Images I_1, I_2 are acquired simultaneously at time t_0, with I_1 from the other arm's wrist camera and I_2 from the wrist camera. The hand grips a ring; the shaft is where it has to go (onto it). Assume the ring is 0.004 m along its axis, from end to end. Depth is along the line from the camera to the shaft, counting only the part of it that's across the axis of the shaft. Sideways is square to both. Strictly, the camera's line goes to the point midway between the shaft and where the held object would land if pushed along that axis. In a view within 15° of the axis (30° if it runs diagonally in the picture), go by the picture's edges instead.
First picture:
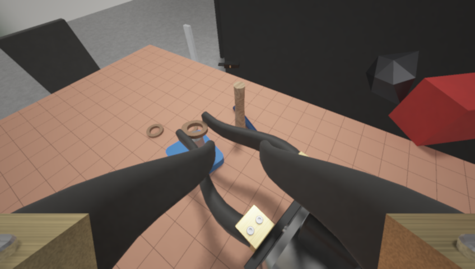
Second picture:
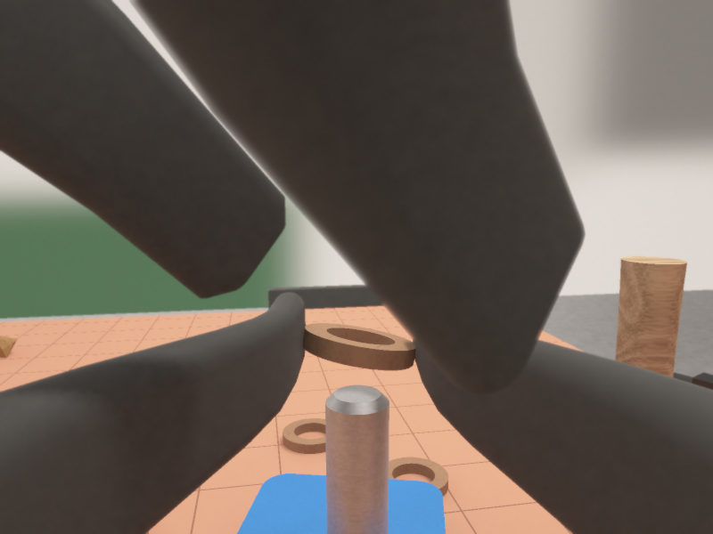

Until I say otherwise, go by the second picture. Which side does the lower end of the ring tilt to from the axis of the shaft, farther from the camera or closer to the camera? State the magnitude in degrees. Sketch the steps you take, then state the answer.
If it were straight, the ring would be seen about 72° from end-on
It's seen about 78° from end-on
Its upper end leans 78 - 72 = 6° farther from the camera, so its lower end points closer to the camera
Answer: closer, 6°
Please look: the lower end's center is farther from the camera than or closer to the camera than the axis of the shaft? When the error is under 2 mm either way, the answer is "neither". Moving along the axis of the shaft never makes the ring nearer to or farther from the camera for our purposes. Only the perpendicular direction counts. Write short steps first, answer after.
The second picture: lower end at (357, 354), shaft at (357, 393)
The first picture: lower end at (195, 130), shaft at (195, 134)
Let g be the gap along the axis, d the offset away from the second picture's camera, and s the offset to the right in the second picture
s ≈ 0.1 mm
In the second picture it looks 8.6 mm out along the axis: 0.93 g + 0.37 d = 8.6
In the first picture it looks 3.8 mm out along the axis: 0.64 g + 0.71 d + 0.29 s = 3.8
Solving: g = 11.1 mm, d = -4.7 mm
Answer: closer
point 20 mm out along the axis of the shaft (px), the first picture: (190, 122)
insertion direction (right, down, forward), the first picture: [0.03, 0.61, 0.79]
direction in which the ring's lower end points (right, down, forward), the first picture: [-0.02, 0.75, 0.66]
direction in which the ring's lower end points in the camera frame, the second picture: [-0.17, 0.98, 0.06]
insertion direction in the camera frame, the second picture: [0.00, 0.99, 0.16]
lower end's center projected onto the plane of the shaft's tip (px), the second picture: (357, 401)
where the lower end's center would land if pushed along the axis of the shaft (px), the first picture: (197, 137)
